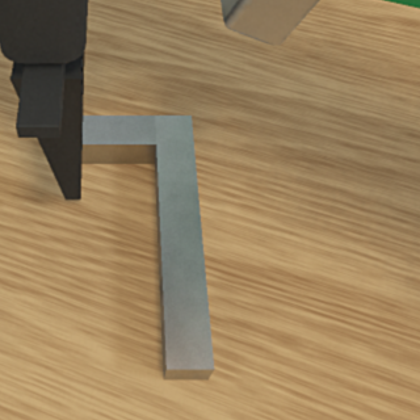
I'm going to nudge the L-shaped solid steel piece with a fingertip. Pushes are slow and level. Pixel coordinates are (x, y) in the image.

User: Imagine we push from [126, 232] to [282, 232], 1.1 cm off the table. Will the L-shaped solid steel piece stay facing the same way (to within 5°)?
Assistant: No.
